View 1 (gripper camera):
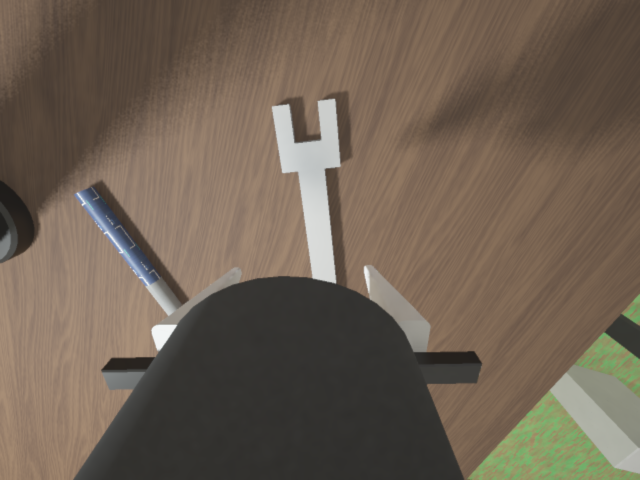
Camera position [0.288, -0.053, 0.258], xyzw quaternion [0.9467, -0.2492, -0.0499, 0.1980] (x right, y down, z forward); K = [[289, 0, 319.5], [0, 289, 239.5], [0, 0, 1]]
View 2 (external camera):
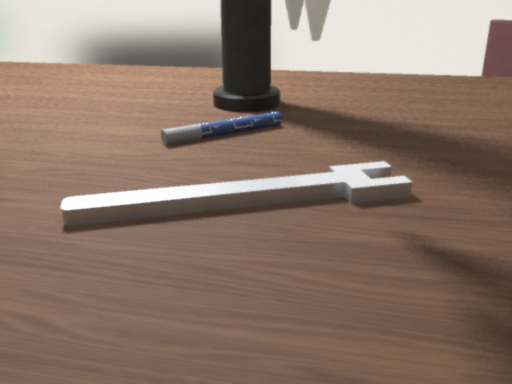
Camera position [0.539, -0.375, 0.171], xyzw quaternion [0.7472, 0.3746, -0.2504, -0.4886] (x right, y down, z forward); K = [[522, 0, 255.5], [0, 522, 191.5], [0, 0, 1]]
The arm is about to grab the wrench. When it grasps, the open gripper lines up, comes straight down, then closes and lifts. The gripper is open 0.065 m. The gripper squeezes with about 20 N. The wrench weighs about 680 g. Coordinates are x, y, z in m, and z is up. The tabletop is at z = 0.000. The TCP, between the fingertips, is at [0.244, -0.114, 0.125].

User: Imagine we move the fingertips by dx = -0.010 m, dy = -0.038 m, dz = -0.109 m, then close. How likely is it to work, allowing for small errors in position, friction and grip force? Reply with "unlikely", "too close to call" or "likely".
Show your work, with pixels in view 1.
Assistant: Open fingertips: [285, 248] and [355, 246]
Their height above the table: 0.015 m
Way in: clear.
Between the pads: nothing. They close 0.002 m short of it.
Answer: unlikely
